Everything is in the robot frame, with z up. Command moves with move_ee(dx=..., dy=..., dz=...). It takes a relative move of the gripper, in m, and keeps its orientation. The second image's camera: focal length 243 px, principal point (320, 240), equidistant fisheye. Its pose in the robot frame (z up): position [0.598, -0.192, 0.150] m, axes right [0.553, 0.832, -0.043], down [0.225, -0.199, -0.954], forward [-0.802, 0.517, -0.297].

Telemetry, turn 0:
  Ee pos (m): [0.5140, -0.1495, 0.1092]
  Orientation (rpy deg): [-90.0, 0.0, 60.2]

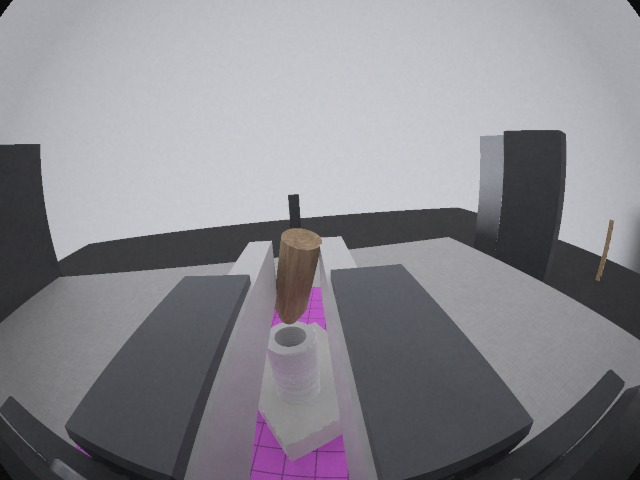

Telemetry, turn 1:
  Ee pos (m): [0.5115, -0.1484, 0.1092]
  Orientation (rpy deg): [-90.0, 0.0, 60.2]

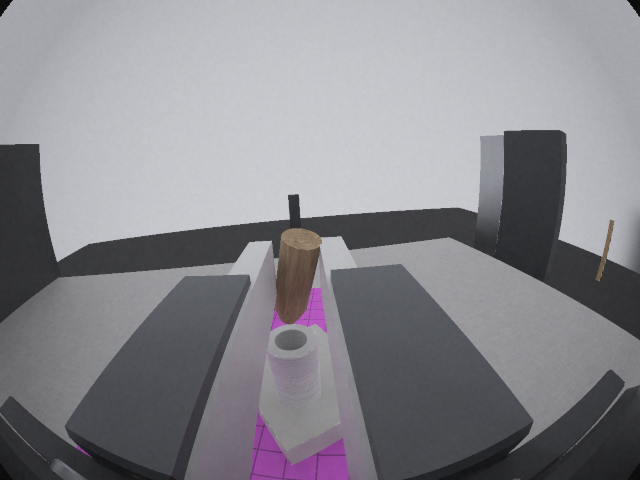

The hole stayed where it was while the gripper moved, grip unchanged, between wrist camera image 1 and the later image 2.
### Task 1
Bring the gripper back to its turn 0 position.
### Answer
move_ee(dx=0.0025, dy=-0.0011, dz=0.0000)
